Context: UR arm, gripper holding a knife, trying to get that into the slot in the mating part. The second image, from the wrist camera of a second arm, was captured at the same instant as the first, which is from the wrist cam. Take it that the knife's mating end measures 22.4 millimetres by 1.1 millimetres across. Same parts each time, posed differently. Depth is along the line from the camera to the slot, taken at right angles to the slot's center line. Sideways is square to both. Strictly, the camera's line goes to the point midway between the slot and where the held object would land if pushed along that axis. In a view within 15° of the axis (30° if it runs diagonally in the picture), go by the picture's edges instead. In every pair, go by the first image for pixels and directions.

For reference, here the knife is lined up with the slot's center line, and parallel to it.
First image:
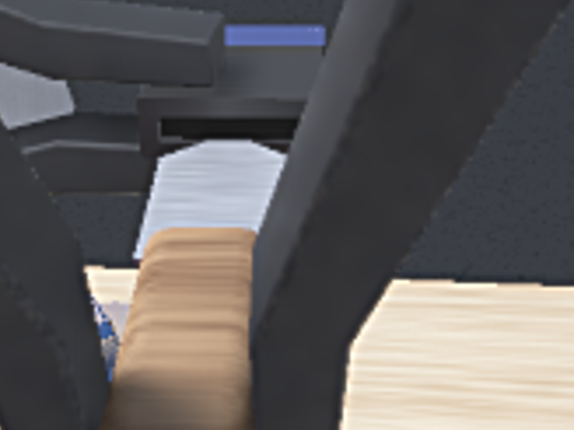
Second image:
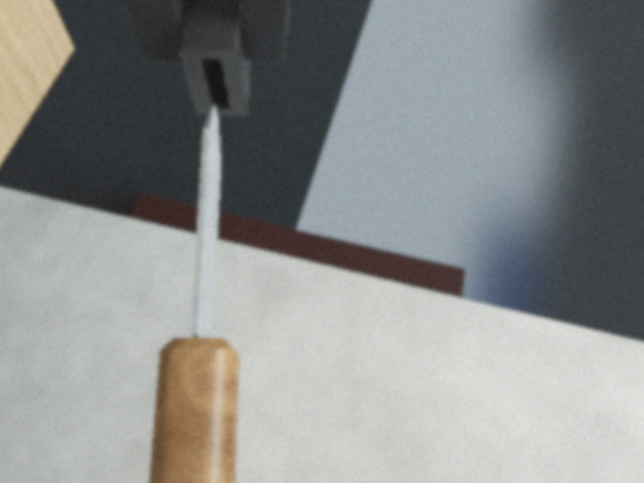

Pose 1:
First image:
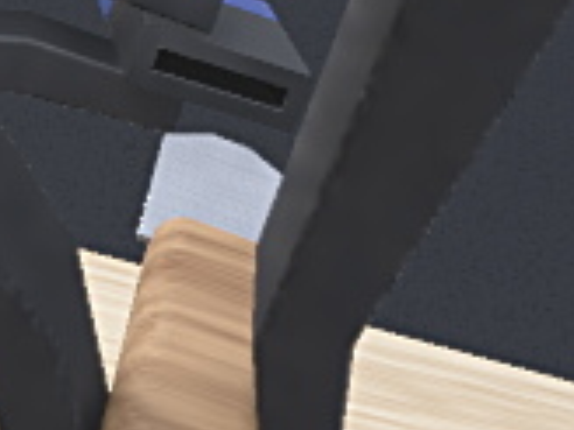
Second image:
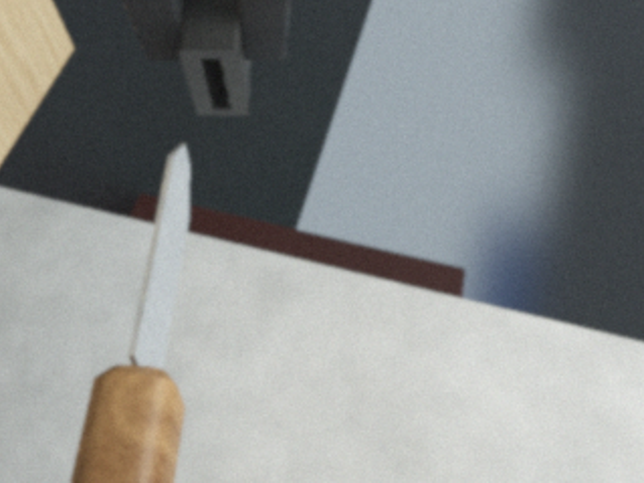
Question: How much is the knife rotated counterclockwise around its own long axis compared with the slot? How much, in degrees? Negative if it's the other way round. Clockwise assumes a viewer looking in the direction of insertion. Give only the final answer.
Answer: +1.3
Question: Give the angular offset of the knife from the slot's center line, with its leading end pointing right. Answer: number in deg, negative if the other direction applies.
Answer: +12.8
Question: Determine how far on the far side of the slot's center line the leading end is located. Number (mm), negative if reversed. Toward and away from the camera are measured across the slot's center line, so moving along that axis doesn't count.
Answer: +4.0
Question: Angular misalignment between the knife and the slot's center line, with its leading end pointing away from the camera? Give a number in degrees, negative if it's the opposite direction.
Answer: +8.3

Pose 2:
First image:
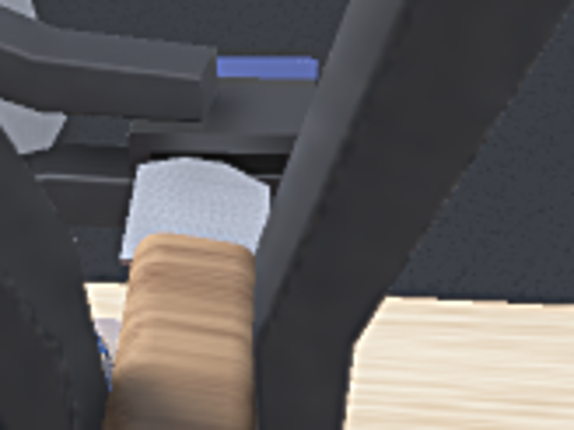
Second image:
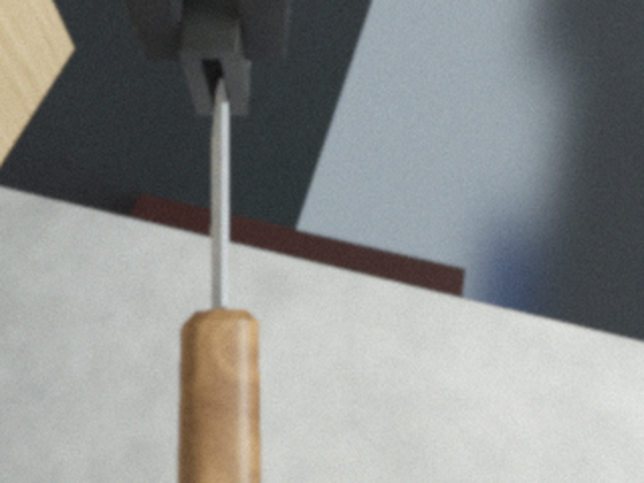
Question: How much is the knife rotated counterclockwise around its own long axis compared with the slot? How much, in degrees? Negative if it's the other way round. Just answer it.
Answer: -10.5
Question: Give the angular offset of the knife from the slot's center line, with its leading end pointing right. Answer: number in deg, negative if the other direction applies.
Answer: -2.3
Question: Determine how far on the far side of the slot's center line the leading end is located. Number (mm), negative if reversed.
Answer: -0.5
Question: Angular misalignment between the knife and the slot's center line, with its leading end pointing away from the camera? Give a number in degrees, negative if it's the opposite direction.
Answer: +2.9

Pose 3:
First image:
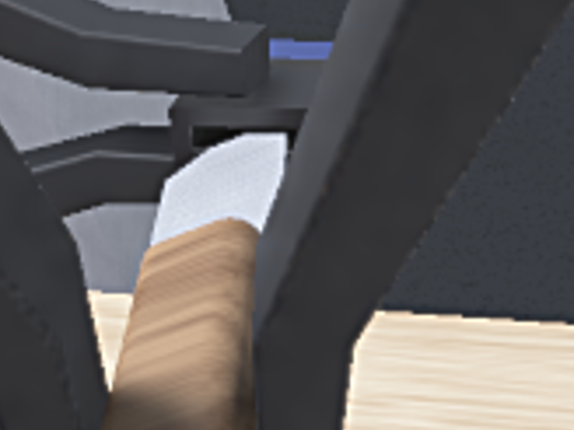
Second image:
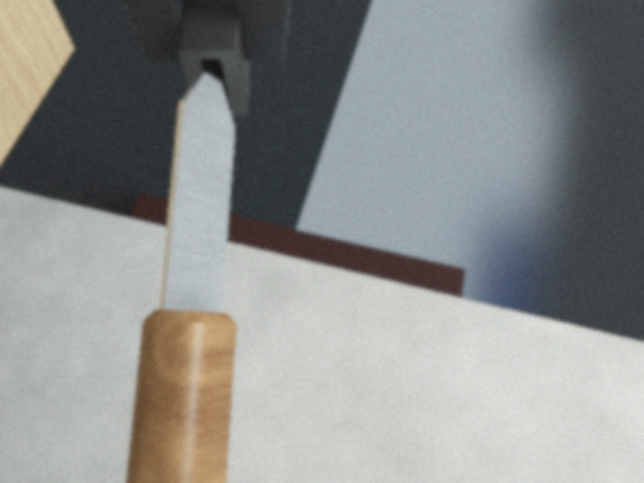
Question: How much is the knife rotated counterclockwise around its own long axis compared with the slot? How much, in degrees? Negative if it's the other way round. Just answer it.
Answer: +20.1
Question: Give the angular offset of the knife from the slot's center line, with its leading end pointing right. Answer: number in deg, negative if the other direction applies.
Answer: -8.4
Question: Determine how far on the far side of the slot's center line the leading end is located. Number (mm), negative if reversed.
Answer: +3.2

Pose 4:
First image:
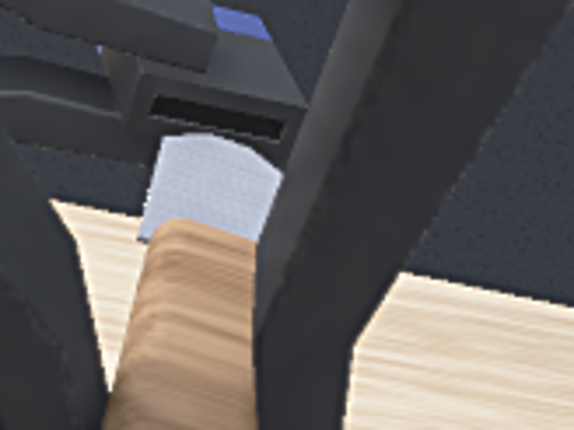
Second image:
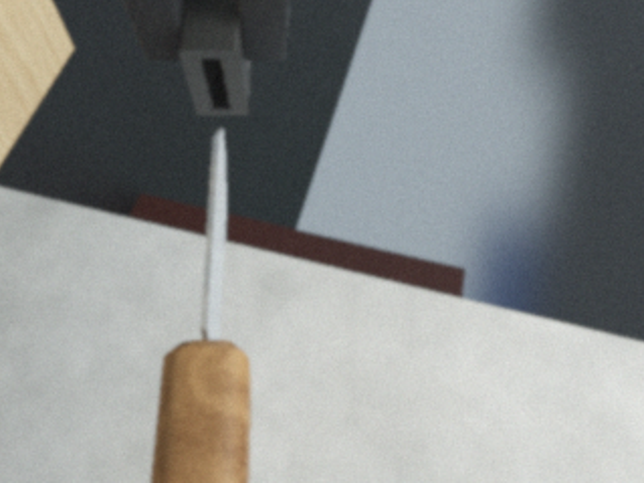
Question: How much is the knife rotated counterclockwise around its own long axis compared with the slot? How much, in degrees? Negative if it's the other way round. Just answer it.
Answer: -0.7
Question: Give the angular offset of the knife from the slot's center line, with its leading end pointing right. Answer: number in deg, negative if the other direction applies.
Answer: +12.8
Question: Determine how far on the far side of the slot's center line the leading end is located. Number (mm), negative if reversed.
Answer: -2.7
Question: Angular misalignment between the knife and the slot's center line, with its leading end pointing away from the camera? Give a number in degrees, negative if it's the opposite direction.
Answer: +12.7
